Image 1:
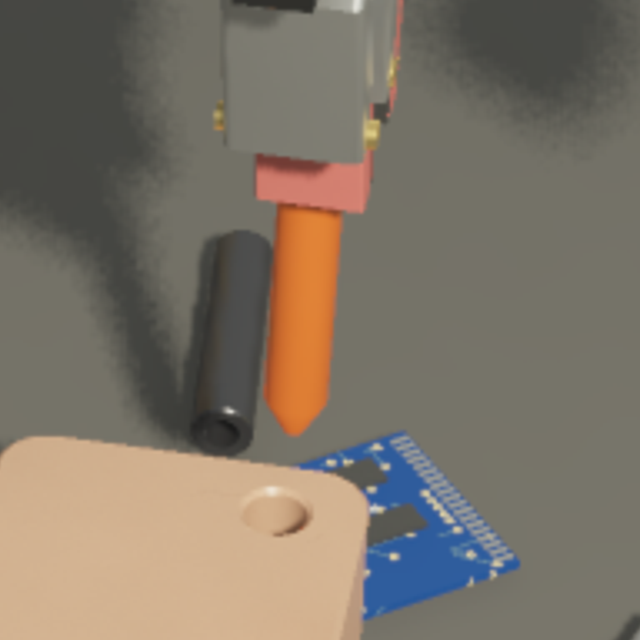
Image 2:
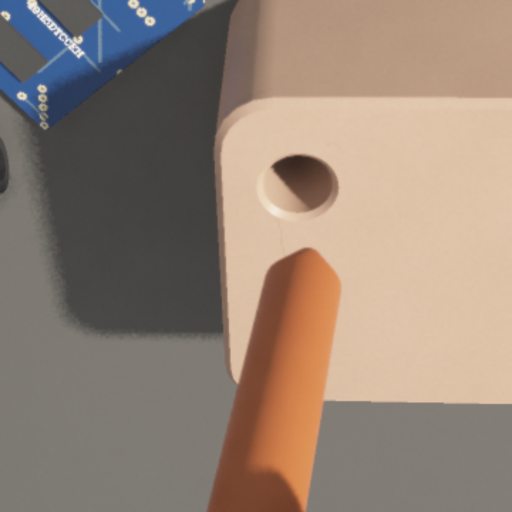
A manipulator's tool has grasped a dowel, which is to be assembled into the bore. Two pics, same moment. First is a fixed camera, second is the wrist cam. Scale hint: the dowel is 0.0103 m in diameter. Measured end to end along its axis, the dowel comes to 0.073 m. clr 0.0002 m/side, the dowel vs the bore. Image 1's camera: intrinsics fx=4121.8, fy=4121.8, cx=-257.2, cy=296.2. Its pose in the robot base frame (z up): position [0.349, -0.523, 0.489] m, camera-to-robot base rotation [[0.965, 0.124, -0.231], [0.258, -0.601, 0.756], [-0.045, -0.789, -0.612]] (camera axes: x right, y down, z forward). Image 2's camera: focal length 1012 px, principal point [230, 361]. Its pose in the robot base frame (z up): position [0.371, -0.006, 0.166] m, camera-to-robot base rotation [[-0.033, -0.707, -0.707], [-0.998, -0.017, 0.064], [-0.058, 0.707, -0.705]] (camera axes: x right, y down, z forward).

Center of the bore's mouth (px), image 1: [276, 511]
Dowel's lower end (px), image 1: [293, 429]
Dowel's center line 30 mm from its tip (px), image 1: [304, 270]
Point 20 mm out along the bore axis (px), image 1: [280, 418]
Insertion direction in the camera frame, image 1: [0.05, 0.79, 0.61]
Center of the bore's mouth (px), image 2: [297, 188]
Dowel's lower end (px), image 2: [308, 256]
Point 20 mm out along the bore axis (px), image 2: [296, 273]
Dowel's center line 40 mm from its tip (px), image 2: [261, 484]
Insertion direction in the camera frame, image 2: [0.06, -0.71, 0.70]
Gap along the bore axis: 1.93 cm
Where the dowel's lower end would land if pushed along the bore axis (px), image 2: [309, 175]
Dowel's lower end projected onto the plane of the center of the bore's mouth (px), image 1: [288, 519]

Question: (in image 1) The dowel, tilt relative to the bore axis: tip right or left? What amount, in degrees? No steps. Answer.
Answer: Left, 1°

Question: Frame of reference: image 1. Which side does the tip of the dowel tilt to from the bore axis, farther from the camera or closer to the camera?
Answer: Closer

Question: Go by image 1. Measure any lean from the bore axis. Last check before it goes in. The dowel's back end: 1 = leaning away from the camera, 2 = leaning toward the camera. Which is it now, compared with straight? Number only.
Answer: 1

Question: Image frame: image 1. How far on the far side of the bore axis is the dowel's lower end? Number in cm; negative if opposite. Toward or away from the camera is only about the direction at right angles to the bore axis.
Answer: -0.20

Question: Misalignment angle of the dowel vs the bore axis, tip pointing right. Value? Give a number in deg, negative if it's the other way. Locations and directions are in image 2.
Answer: 7

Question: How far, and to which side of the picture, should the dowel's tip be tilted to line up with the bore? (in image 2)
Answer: 7° to the left
